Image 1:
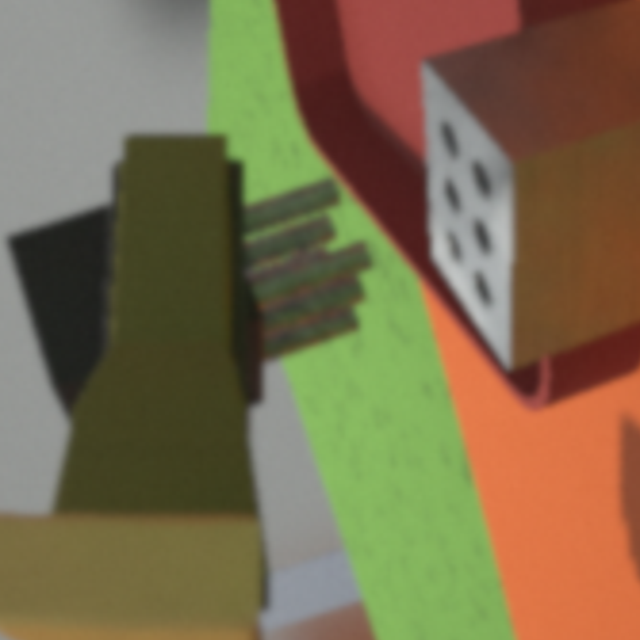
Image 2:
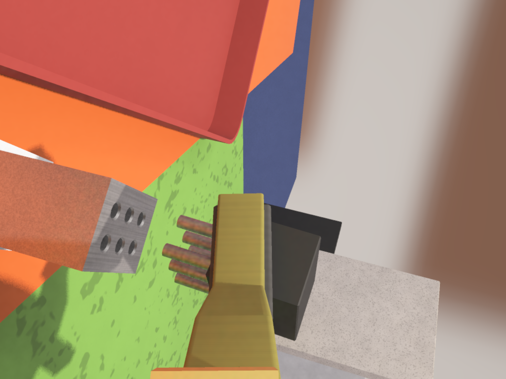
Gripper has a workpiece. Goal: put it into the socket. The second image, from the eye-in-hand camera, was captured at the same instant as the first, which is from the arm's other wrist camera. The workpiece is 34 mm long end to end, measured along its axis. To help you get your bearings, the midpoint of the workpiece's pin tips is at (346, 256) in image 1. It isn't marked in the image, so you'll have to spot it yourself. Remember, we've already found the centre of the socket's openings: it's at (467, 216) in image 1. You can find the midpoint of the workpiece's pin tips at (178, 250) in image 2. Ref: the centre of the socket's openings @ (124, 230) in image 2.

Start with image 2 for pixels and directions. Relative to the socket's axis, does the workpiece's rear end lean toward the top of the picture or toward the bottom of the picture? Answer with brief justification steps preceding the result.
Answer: Tip at (178, 250)
30 mm back along its center line: (293, 286)
If it were straight, that would be at (294, 282)
The difference has a component of 5.1 px toward the bottom of the picture
At about 4.28 px/mm, that's 5.1 / 4.28 = 1.2 mm
Its rear end leans asin(1.2 / 30) = 2° that way, so its tip points toward the top of the picture
Answer: down

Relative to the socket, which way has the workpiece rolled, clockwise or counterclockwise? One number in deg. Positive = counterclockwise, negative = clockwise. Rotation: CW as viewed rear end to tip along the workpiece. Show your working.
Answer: Across its tip, its midline runs from (169, 267) to (186, 232)
Matched to the socket, that would run from (171, 269) to (184, 230)
So it's rolled about 23° clockwise
Answer: -23

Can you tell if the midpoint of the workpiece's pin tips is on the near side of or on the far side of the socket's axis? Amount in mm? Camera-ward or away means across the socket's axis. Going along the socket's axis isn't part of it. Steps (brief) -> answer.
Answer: Image 2: tip at (178, 250), socket at (124, 230)
Image 1: tip at (346, 256), socket at (467, 216)
Let g be the gap along the axis, d the offset away from image 2's camera, and s the offset downward in image 2
s ≈ 1.1 mm
In image 2 it looks 13.9 mm out along the axis: 0.91 g + 0.42 d = 13.9
In image 1 it looks 0.2 mm across the axis (down is positive): -0.72 d + 0.69 s = 0.2
Solving: g = 14.9 mm, d = 0.8 mm
Answer: far side, 0.8 mm

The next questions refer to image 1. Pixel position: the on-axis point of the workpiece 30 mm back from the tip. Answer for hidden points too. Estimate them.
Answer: (80, 347)

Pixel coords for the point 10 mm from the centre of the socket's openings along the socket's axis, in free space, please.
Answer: (384, 242)

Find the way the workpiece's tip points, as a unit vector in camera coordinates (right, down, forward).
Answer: [0.94, -0.30, 0.15]

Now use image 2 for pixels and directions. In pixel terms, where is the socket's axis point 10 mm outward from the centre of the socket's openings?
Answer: (160, 240)

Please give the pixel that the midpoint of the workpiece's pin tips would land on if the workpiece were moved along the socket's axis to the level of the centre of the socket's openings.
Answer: (124, 235)

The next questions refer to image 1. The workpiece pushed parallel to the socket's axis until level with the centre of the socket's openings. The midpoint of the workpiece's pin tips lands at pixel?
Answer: (471, 216)
